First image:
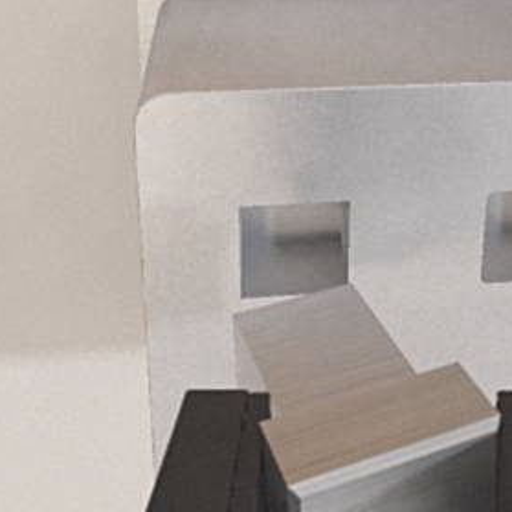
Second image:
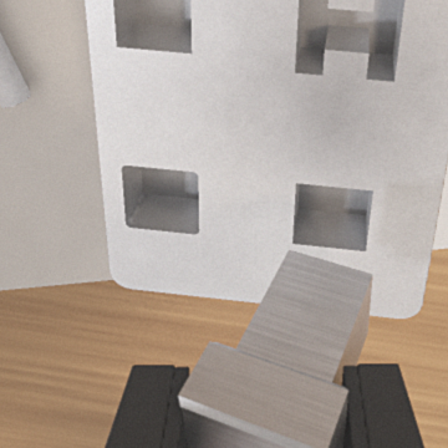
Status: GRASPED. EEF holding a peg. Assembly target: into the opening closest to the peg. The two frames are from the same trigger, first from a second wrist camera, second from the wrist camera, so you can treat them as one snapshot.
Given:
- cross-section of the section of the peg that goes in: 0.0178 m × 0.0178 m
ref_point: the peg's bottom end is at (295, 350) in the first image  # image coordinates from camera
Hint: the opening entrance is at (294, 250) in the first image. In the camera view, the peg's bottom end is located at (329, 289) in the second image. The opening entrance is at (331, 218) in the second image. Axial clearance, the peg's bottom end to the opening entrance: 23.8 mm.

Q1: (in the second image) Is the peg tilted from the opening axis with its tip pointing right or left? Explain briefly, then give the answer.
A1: Tip at (329, 289)
30 mm back along its center line: (273, 419)
If it were straight, that would be at (319, 418)
The difference has a component of 46.9 px left
At about 5.87 px/mm, that's 46.9 / 5.87 = 8.0 mm
Its back end leans asin(8.0 / 30) = 15° that way, so its tip points right
=> right

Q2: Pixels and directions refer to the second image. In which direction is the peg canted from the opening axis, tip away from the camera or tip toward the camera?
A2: toward

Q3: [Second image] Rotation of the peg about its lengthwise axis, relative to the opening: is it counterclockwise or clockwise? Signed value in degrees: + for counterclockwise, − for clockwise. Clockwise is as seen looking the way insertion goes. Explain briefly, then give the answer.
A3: Across its tip, its midline runs from (292, 278) to (368, 301)
Matched to the opening, that would run from (292, 277) to (368, 302)
So it's rolled about 1° counterclockwise
=> 1
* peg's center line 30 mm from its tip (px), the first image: (372, 491)
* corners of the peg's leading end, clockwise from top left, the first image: (235, 314), (347, 285), (350, 384), (241, 417)
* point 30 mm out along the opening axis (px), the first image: (303, 381)
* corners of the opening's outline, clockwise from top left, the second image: (295, 183), (373, 190), (366, 251), (292, 243)
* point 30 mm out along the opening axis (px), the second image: (323, 311)
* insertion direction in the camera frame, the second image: [0.10, -0.44, 0.89]
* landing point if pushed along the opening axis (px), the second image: (335, 218)
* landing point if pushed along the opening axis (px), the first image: (289, 250)

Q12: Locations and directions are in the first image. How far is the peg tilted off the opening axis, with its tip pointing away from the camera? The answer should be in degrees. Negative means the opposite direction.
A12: 6

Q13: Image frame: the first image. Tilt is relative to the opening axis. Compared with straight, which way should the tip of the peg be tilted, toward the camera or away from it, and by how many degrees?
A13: Toward the camera, 6°
